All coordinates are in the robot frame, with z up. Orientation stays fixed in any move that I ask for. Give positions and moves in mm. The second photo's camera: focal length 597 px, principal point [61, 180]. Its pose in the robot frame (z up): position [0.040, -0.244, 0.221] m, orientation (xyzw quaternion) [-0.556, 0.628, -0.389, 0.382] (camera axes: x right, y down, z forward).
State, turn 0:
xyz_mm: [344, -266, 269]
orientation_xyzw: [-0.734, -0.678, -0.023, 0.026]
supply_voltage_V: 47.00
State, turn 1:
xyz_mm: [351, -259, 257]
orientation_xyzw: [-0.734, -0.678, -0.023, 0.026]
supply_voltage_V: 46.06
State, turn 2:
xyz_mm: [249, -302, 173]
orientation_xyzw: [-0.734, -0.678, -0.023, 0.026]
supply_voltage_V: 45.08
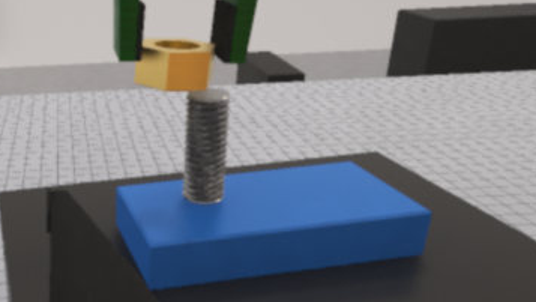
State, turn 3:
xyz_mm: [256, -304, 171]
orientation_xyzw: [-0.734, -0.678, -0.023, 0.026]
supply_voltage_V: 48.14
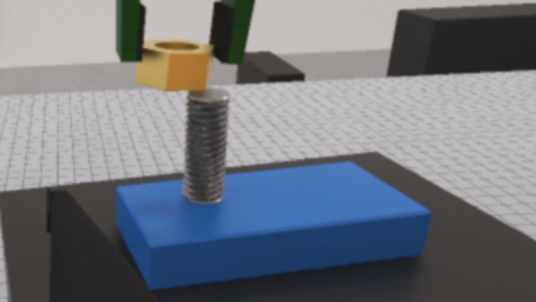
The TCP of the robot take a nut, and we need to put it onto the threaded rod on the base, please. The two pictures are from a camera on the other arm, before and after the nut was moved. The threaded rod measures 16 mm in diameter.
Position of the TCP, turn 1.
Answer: [351, -259, 257]
